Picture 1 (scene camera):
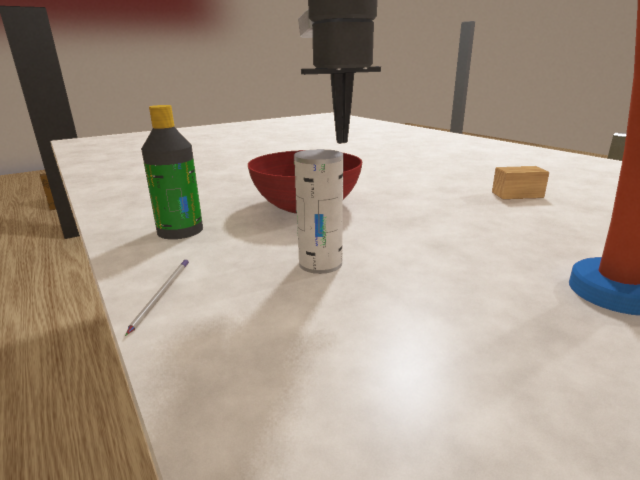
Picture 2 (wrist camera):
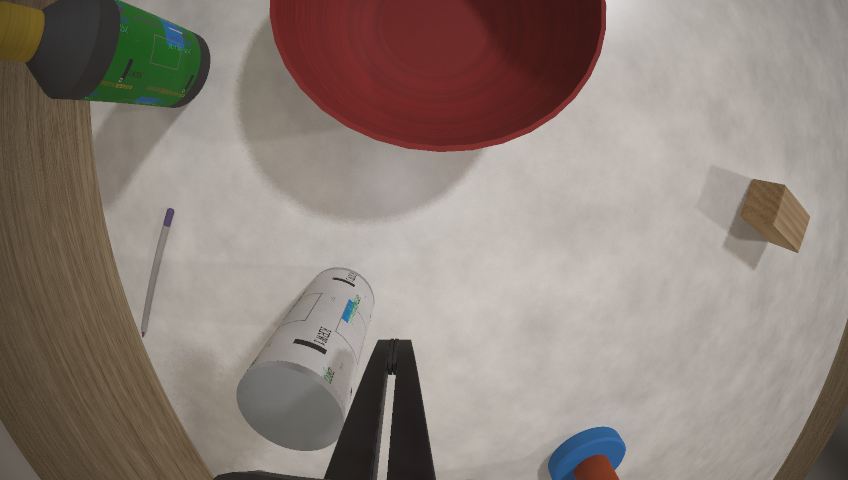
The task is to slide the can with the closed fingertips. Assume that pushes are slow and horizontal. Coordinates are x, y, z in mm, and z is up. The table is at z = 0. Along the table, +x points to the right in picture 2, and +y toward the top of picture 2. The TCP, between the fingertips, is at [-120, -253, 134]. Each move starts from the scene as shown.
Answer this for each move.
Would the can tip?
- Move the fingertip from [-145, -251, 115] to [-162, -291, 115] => Yes.
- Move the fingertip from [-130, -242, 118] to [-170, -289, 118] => Yes.
